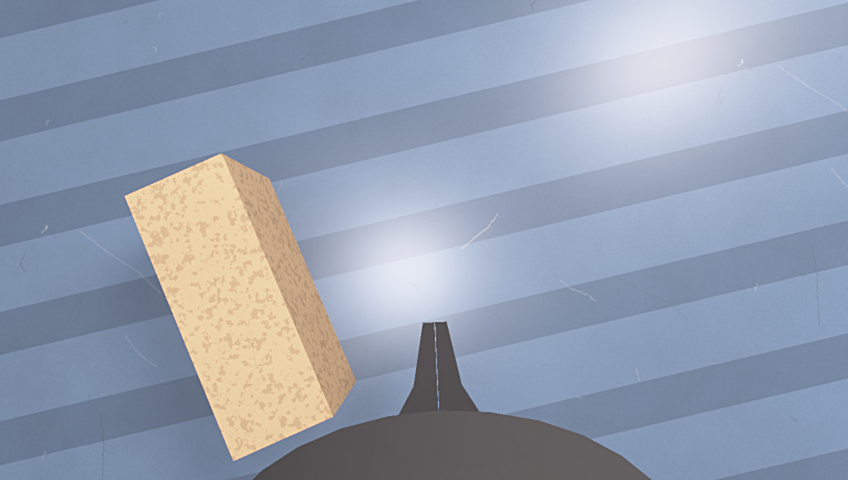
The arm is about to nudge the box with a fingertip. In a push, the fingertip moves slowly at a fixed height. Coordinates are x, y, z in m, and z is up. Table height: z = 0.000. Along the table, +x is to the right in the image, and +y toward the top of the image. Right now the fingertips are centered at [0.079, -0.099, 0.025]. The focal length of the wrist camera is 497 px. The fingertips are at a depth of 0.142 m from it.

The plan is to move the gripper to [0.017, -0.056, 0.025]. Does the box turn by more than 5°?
Yes

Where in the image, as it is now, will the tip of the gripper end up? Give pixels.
[220, 184]

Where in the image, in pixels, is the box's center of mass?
[254, 299]

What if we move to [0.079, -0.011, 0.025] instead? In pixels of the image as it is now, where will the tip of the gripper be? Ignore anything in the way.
[434, 30]

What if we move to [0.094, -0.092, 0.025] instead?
[484, 306]
